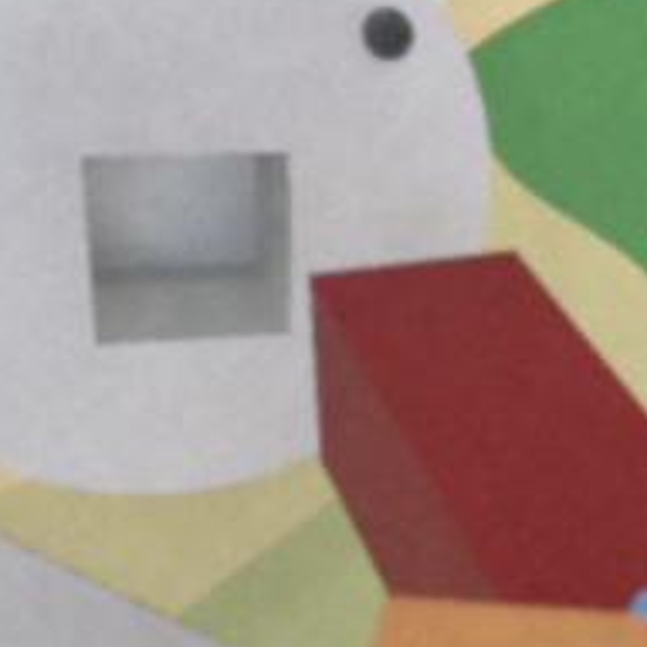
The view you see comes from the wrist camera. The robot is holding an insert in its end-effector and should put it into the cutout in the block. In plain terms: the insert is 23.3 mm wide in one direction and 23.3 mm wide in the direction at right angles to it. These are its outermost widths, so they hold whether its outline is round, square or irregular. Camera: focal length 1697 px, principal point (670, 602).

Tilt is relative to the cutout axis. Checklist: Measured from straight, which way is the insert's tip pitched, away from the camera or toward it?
The tip is pitched 2° toward the camera.

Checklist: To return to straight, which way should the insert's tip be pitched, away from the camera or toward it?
The tip should be pitched 2° away from the camera.

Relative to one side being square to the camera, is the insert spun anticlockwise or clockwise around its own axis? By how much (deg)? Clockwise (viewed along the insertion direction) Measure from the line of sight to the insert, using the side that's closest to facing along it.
28° clockwise

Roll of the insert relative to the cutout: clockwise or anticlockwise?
anticlockwise

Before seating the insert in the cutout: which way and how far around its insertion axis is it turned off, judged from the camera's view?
counterclockwise 3°

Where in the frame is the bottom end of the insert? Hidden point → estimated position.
(413, 352)

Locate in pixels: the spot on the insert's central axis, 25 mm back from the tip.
(484, 462)

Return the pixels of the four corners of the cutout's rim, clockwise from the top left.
(80, 156), (290, 151), (291, 333), (95, 346)

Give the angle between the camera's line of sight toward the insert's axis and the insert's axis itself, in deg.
32

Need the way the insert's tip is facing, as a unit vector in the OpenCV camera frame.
[-0.40, -0.56, 0.72]

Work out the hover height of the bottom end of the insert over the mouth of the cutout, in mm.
44.5

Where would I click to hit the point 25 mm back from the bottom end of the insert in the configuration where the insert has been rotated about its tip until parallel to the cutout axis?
(477, 460)

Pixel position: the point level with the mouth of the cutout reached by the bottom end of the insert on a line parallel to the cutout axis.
(325, 203)

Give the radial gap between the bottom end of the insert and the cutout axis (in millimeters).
18.5
